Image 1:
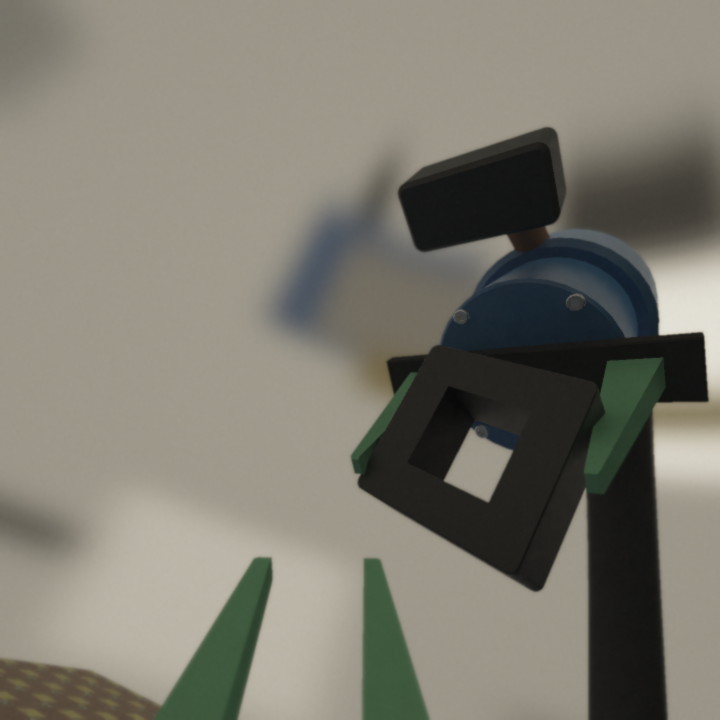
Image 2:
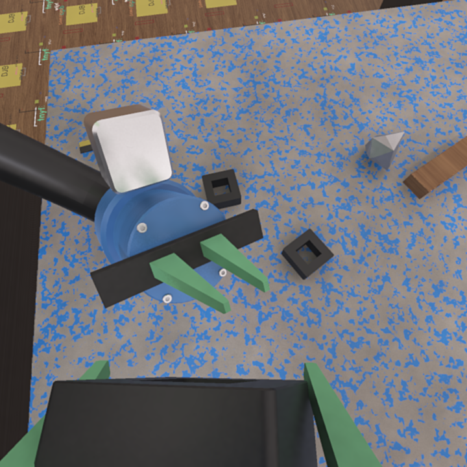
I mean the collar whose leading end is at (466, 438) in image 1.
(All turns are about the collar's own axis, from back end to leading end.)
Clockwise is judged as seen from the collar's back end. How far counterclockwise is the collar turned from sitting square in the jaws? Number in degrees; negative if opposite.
20

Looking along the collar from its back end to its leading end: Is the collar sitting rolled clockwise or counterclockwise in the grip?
counterclockwise

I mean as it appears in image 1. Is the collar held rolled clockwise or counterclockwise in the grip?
clockwise
